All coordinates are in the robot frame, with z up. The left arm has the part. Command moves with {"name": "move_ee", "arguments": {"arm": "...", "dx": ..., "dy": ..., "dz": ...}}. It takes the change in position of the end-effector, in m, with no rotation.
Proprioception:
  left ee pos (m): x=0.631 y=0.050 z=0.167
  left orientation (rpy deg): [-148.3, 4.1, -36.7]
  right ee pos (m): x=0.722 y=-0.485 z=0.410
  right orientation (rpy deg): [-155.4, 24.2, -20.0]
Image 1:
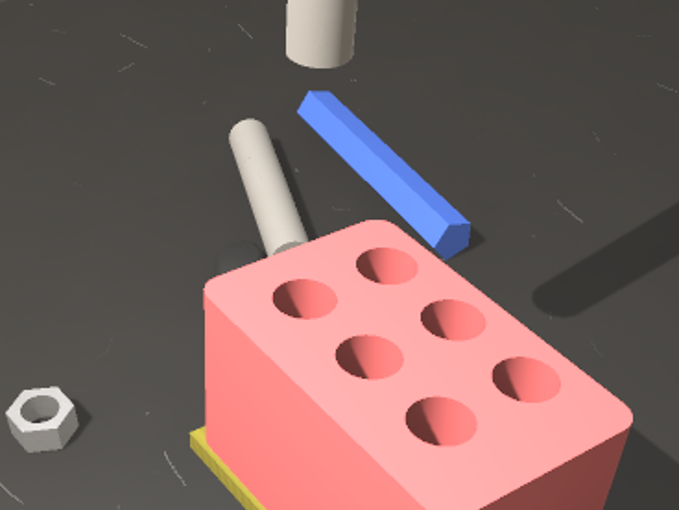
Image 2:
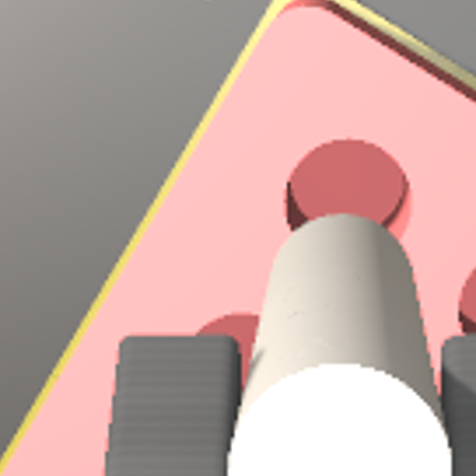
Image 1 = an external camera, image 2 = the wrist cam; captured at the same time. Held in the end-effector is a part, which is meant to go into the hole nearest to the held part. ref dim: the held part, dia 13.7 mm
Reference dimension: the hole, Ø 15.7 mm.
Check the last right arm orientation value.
[-155.4, 24.2, -20.0]
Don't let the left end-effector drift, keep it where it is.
{"name": "move_ee", "arguments": {"arm": "left", "dx": 0.000, "dy": 0.000, "dz": 0.000}}
